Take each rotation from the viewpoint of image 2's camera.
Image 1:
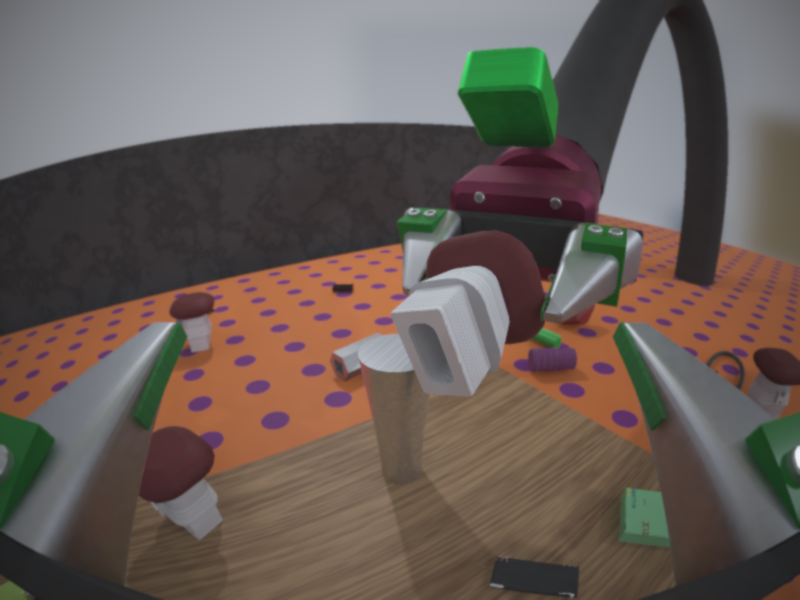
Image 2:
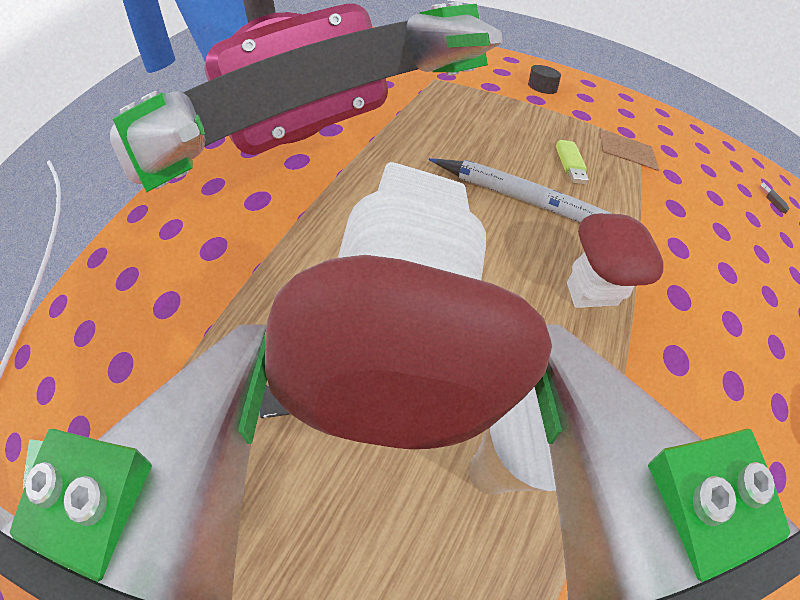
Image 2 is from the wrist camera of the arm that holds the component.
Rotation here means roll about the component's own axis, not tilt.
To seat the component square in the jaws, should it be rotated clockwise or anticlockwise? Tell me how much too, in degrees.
anticlockwise, 17.1 degrees
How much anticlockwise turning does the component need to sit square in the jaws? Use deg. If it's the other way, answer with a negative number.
+17.1
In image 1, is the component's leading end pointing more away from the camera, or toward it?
toward
